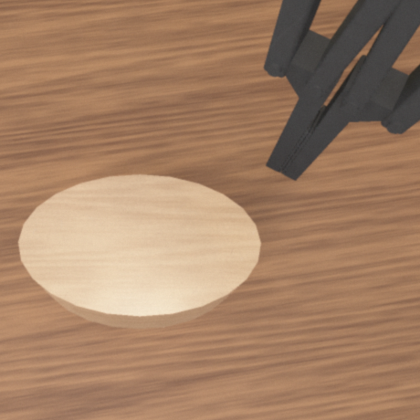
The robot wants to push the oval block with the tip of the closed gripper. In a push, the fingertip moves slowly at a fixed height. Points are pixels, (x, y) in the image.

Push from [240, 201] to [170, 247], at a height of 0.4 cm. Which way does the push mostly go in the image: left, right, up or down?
left

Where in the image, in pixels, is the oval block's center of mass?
[139, 257]

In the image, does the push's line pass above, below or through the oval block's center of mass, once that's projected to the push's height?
Through it

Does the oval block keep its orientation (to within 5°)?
Yes
